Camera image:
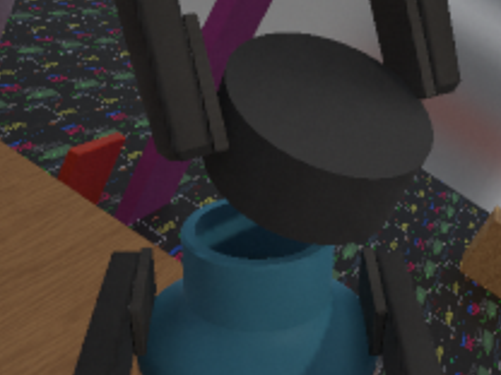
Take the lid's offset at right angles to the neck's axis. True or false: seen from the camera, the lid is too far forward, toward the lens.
True
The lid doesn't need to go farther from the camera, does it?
Yes, it does.
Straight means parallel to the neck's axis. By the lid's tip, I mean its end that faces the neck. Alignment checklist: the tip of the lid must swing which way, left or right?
right
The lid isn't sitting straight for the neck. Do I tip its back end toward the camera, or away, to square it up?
Away
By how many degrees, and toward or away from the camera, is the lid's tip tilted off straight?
19 degrees, away from the camera.
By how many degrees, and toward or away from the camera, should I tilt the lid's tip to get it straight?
19 degrees, toward the camera.
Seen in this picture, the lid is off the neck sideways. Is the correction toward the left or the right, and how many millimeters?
Toward the left, 8 mm
